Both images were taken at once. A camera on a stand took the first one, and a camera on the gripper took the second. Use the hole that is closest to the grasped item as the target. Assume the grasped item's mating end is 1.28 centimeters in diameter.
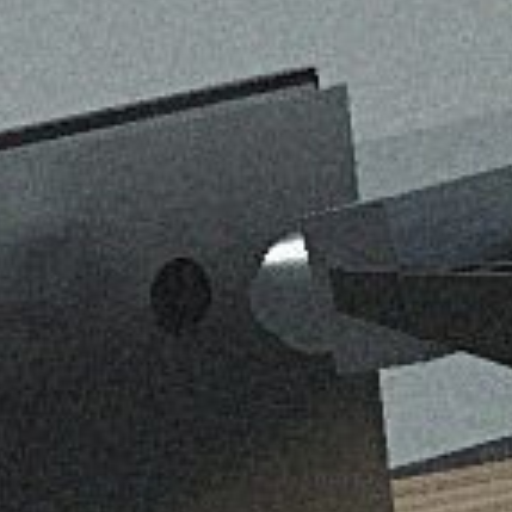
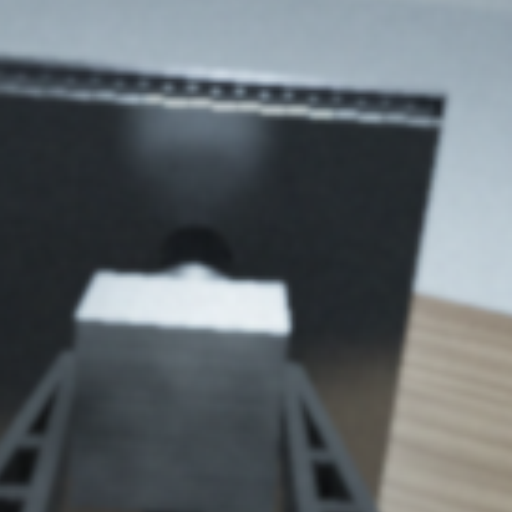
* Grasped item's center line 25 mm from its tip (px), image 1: (360, 282)
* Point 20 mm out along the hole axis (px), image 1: (249, 304)
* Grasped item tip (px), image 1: (276, 298)
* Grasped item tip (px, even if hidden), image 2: (193, 311)

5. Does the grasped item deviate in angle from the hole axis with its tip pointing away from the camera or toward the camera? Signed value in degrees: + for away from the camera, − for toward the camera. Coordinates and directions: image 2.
+11

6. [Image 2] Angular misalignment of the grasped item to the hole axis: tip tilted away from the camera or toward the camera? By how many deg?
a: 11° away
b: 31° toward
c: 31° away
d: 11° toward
a
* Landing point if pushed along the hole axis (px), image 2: (195, 250)
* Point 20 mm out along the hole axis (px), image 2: (194, 300)
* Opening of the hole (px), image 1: (180, 297)
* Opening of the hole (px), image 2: (195, 258)

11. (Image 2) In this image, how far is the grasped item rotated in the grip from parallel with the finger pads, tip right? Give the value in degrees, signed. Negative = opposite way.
+2
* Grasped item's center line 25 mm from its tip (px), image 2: (186, 353)
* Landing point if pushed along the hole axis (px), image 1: (179, 288)
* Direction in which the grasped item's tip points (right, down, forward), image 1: [-0.44, 0.14, 0.89]
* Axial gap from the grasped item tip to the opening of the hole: 28.0 mm
